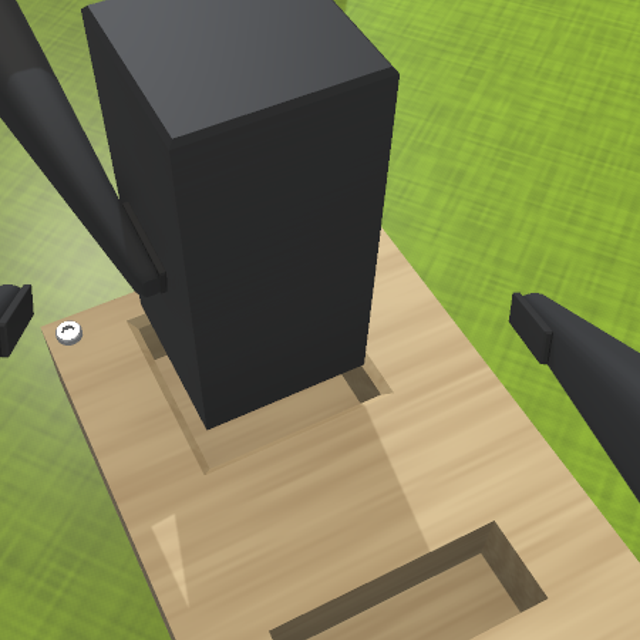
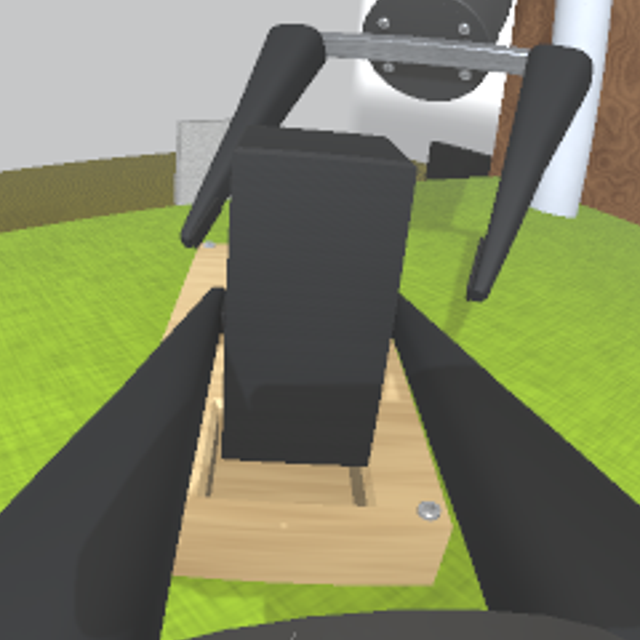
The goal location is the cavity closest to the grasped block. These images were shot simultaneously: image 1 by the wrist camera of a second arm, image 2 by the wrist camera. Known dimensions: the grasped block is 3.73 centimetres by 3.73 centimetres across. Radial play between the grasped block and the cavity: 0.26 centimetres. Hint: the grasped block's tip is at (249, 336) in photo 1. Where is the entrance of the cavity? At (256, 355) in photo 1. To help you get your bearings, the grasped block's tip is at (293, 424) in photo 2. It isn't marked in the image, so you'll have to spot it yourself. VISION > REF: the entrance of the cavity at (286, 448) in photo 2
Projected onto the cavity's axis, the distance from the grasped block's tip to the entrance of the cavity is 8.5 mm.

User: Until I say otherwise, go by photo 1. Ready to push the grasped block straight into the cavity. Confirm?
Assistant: Yes. It's lined up and straight, so push it straight in.
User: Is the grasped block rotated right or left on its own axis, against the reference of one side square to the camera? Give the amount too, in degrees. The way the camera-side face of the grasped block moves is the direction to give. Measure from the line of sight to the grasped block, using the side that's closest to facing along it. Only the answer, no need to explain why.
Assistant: 23 degrees right
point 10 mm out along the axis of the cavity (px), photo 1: (254, 329)
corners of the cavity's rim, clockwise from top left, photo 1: (137, 323), (296, 262), (381, 389), (209, 464)
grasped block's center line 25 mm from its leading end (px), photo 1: (246, 262)
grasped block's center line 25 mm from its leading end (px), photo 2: (301, 344)
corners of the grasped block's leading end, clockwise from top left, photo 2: (234, 386), (350, 393), (363, 466), (225, 459)
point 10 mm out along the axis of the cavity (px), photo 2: (289, 419)
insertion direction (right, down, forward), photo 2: [-0.09, 0.89, 0.45]
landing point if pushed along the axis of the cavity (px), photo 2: (291, 448)
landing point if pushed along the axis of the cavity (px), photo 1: (251, 358)
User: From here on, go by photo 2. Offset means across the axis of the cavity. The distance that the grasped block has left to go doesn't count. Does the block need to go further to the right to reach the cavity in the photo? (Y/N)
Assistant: N
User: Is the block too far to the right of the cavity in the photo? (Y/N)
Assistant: Y
